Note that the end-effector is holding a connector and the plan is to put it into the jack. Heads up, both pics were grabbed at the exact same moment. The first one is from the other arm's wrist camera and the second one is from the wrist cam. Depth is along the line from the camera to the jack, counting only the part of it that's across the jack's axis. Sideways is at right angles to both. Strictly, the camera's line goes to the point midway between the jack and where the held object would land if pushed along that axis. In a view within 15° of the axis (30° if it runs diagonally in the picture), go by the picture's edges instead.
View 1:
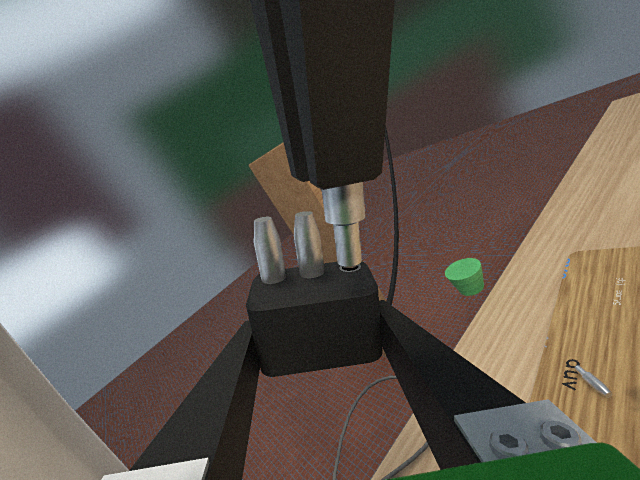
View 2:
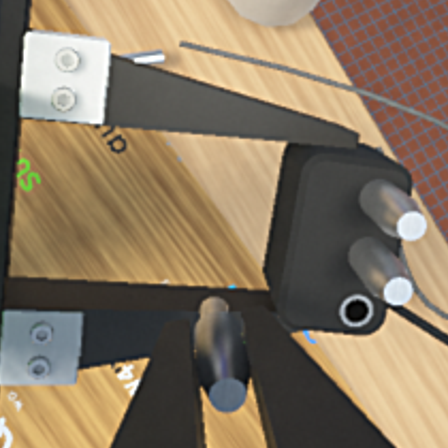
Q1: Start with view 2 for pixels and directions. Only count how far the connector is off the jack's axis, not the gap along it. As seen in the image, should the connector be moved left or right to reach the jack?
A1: Right
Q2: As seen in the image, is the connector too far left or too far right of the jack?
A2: Too far left
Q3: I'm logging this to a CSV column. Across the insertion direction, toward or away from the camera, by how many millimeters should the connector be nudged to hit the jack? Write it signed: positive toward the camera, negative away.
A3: -21.2
